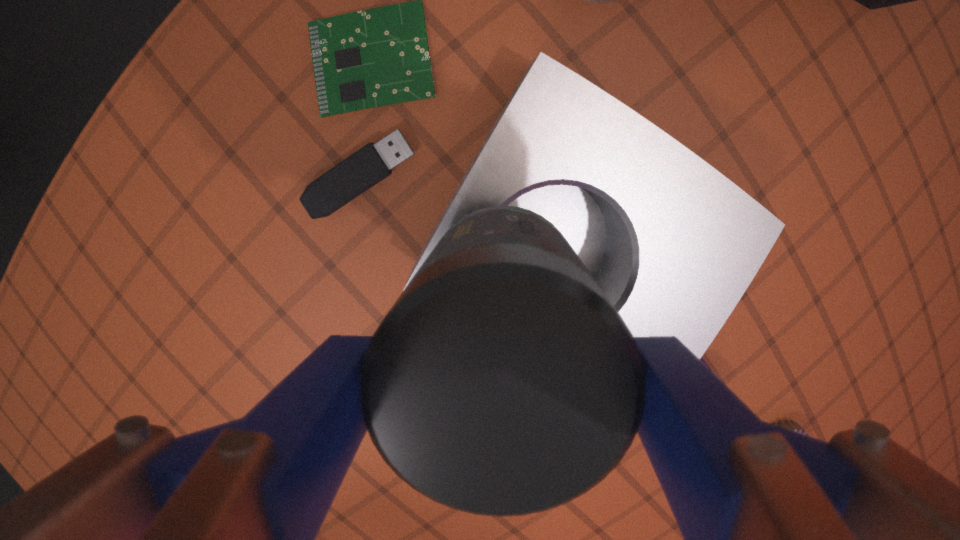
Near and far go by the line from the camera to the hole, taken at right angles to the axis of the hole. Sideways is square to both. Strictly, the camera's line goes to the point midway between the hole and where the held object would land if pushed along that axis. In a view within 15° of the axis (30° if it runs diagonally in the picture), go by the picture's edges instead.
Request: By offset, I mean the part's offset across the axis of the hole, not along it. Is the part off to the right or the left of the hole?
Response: It's off to the left.

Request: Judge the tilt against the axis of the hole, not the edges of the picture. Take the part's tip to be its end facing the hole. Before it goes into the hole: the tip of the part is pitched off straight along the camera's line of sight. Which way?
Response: Away from the lens

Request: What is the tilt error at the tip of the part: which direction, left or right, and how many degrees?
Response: Right, 2.2°

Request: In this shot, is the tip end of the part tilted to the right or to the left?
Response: It's tilted to the right.

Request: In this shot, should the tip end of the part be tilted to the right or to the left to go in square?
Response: It should be tilted to the left.
